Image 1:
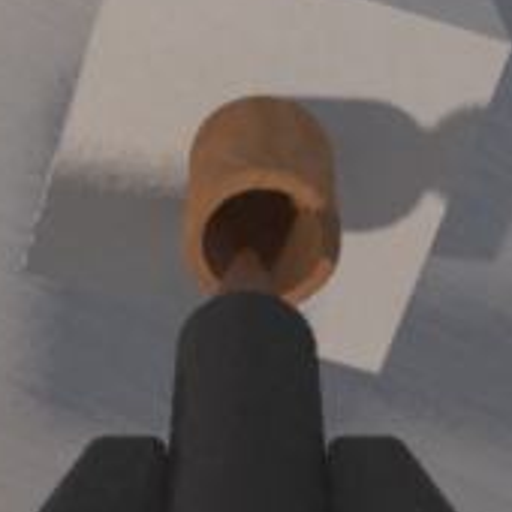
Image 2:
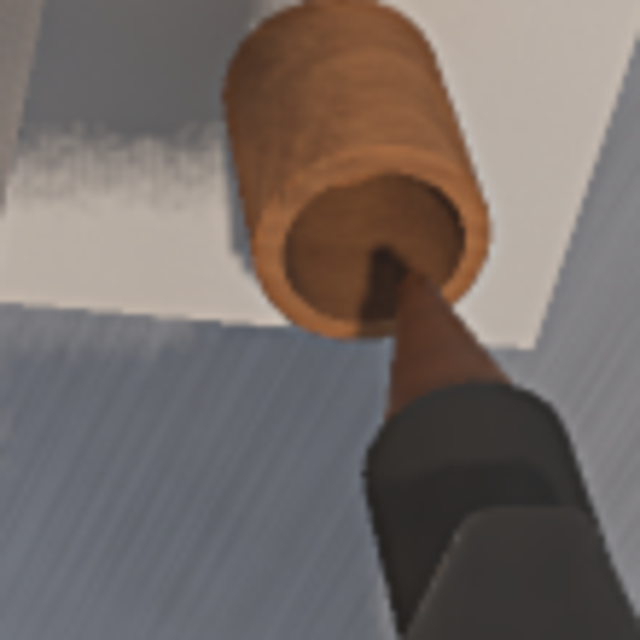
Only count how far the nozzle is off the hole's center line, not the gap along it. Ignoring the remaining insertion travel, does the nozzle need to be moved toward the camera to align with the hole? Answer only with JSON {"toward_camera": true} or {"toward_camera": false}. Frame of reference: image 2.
{"toward_camera": false}
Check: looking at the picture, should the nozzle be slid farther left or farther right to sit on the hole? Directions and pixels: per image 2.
Farther left
